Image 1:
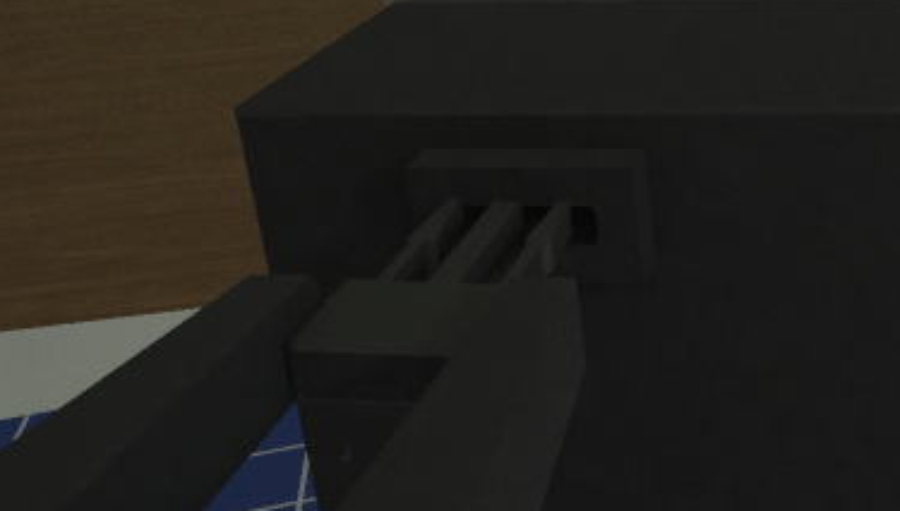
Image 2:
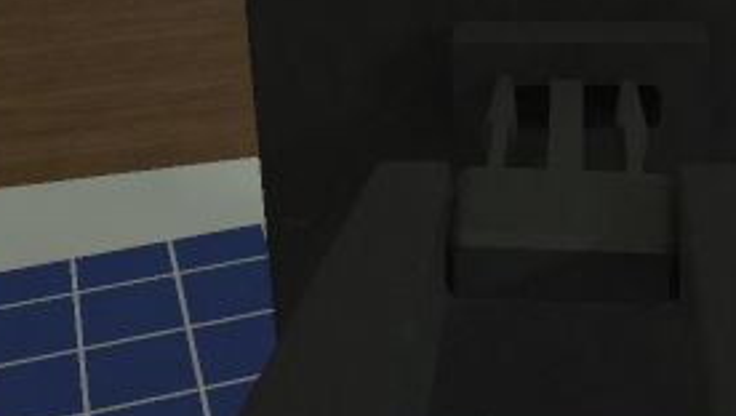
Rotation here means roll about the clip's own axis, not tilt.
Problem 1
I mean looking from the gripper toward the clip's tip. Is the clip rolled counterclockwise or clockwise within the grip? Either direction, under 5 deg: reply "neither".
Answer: neither
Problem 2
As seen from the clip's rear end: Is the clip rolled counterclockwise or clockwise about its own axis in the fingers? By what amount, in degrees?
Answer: 2 deg clockwise
